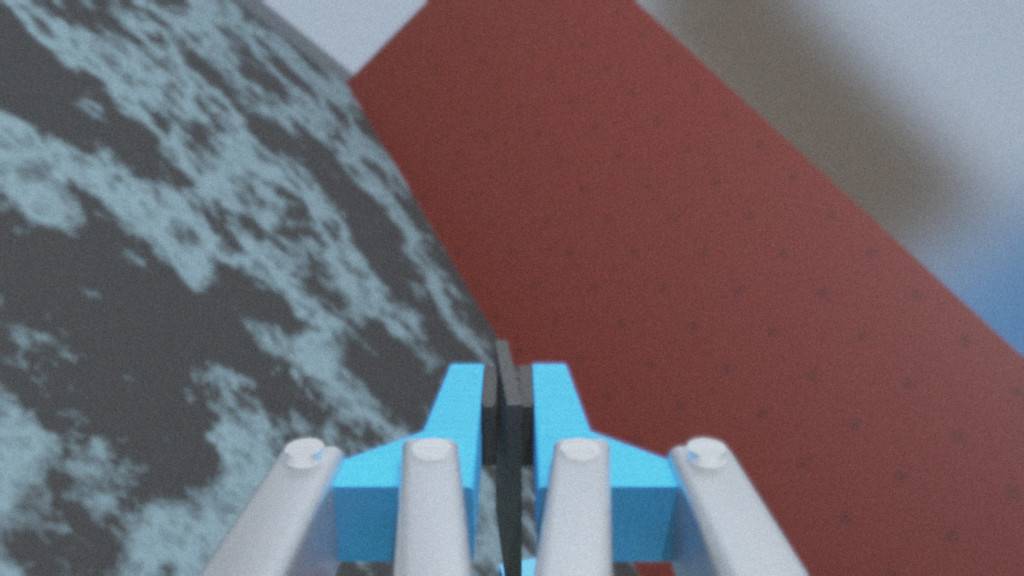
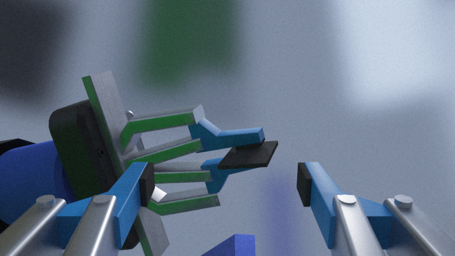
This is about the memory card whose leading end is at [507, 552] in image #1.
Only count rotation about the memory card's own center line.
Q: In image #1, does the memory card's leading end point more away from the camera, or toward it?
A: away

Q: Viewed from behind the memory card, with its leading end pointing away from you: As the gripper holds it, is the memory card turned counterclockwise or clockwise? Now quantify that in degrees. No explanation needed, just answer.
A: 5 degrees counterclockwise

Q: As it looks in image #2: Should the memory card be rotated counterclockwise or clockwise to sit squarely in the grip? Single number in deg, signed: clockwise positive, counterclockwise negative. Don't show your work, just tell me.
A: -5

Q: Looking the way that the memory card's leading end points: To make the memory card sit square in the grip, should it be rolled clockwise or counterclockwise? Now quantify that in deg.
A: 5 degrees clockwise
